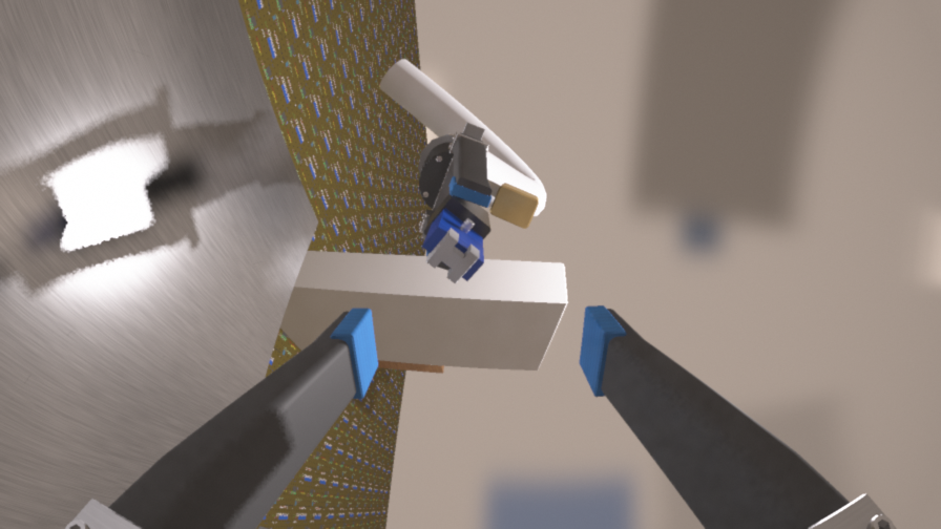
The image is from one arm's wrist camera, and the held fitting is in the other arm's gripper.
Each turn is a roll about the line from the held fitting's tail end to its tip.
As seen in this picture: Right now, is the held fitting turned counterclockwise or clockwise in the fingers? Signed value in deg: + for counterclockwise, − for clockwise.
-18
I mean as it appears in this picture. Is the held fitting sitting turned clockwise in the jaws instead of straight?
Yes
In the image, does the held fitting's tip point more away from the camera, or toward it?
Toward
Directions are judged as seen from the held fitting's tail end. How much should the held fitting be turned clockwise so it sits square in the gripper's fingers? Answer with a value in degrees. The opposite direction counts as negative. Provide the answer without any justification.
18
